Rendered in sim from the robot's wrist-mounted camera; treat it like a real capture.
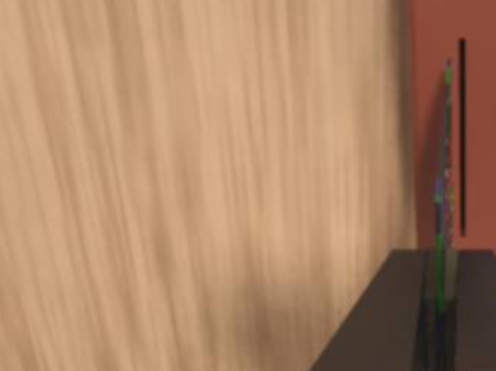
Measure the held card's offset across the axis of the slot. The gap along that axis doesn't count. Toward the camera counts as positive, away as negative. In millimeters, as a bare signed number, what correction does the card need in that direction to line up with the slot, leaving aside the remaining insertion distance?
3
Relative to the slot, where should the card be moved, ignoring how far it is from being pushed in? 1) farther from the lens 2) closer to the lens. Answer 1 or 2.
2
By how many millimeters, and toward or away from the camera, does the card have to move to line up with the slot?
3 mm toward the camera.
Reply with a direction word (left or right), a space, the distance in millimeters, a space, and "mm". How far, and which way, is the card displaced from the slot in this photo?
left 3 mm
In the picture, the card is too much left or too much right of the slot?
Too much left
